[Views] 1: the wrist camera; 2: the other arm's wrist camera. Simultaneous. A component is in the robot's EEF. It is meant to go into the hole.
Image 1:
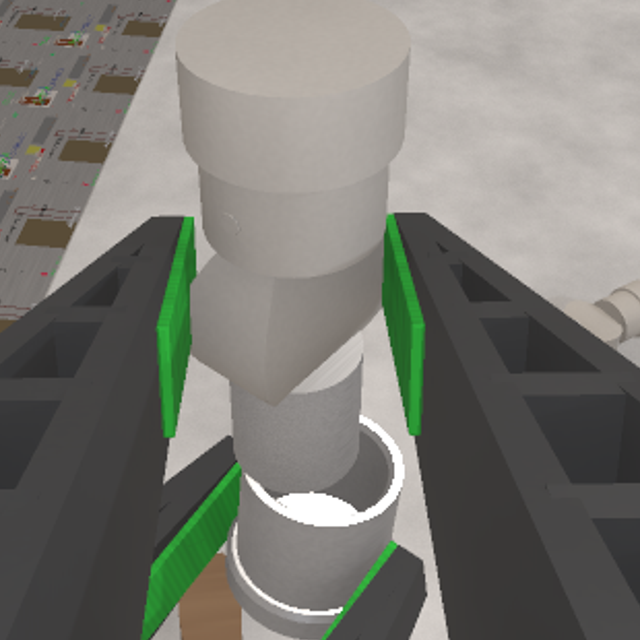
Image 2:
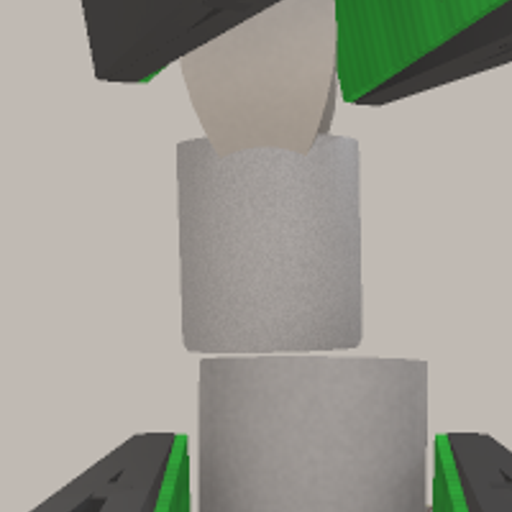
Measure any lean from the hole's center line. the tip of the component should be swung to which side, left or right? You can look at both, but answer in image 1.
left
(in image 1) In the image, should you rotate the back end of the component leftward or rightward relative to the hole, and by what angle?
Rightward, 5°
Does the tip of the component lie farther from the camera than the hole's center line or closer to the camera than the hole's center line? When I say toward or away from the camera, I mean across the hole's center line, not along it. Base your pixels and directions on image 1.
Farther
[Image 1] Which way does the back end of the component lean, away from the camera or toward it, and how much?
Toward the camera, 4 degrees.
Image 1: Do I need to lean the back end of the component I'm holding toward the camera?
No.
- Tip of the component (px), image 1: (296, 445)
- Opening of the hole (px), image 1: (323, 461)
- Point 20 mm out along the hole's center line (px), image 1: (337, 356)
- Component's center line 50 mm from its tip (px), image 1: (293, 156)
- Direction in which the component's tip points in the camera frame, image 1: [0.02, 0.80, 0.60]
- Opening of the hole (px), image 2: (313, 361)
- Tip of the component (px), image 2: (273, 348)
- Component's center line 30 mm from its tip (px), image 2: (265, 44)
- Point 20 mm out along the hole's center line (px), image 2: (315, 165)
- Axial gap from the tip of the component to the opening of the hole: 1.2 mm
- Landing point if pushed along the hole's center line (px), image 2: (272, 360)
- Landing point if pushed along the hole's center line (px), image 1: (295, 451)
